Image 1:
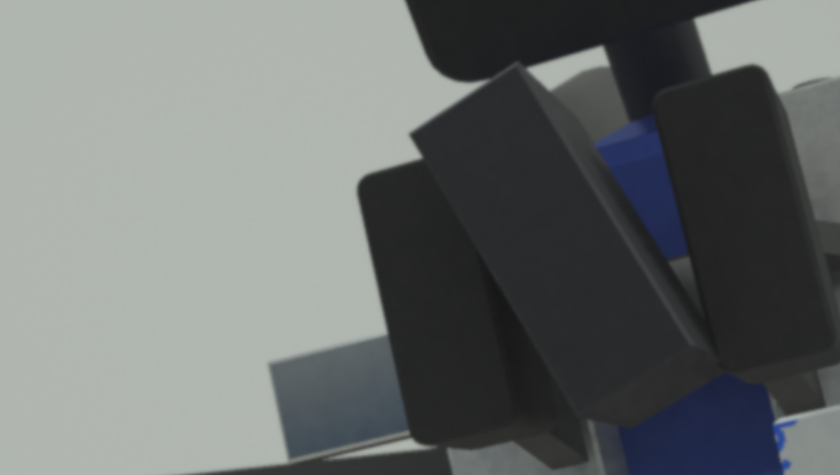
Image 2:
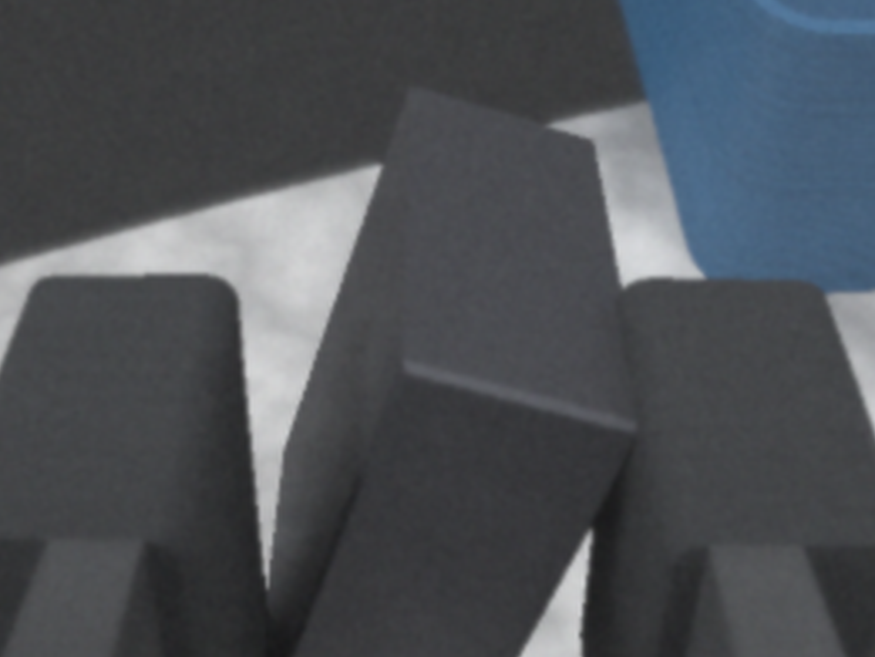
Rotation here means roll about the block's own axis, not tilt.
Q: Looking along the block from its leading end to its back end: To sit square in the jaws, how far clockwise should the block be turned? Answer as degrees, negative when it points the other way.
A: 18
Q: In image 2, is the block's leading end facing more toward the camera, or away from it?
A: away
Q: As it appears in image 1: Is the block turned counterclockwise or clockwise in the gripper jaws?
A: counterclockwise
